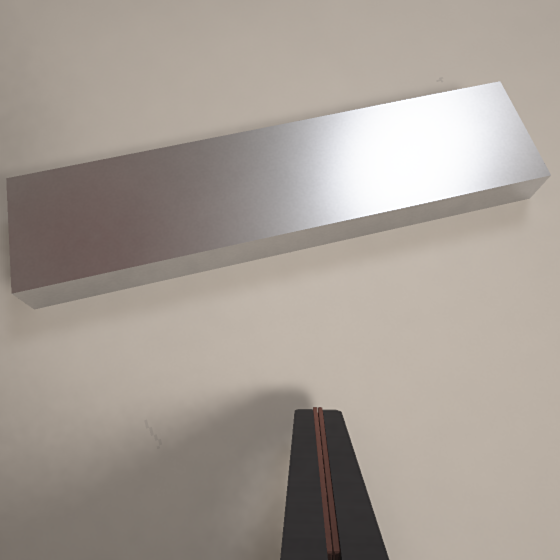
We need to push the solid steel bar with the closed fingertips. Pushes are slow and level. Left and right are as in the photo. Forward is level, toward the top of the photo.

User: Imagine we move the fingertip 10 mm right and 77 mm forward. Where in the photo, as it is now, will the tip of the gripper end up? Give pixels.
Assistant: (342, 162)

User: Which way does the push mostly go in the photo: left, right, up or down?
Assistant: up

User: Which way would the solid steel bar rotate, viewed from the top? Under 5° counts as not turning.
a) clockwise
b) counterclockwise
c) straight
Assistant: b
